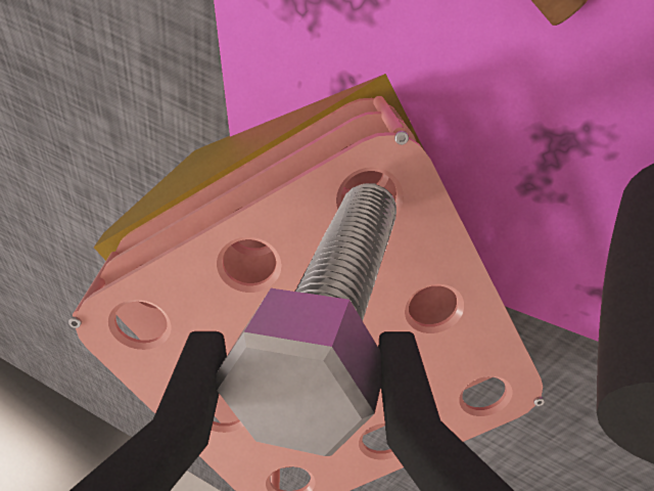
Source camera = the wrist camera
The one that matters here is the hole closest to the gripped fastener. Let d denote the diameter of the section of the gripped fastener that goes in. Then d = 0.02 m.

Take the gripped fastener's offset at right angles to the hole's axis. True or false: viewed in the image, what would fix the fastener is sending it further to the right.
True
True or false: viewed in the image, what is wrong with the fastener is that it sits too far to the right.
False
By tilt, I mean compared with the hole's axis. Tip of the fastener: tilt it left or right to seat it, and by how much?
Left by 17°
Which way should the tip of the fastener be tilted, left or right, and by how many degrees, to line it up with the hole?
Left, 17 degrees
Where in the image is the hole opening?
(369, 199)
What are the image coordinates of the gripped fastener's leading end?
(370, 207)
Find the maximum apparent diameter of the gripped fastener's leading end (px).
50 px
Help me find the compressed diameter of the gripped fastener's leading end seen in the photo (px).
45 px
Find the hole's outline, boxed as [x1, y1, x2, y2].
[341, 172, 398, 224]
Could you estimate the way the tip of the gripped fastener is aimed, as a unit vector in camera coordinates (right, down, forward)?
[0.25, -0.48, 0.84]
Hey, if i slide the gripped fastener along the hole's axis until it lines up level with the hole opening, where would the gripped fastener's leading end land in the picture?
(367, 199)
